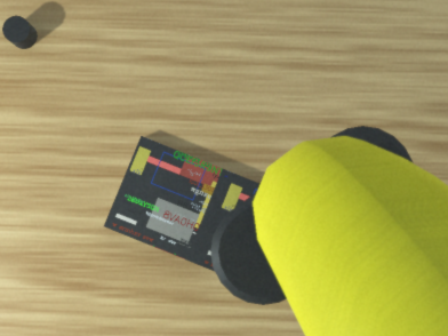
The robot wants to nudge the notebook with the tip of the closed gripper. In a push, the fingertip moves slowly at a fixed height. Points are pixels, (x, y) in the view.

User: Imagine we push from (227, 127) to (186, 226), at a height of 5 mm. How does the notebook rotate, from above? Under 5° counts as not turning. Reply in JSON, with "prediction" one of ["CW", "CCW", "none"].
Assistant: {"prediction": "none"}
